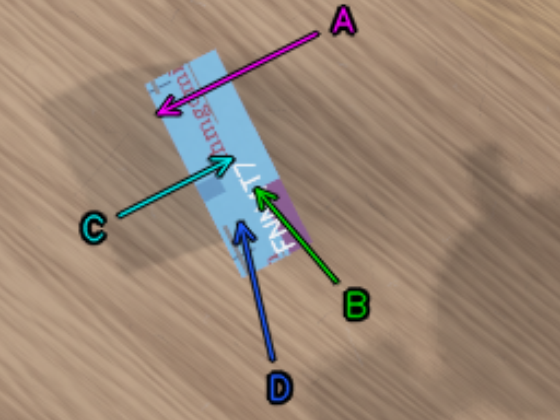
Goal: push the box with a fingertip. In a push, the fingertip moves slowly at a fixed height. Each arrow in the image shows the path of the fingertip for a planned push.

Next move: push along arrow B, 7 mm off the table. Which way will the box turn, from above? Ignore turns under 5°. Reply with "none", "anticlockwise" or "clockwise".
none
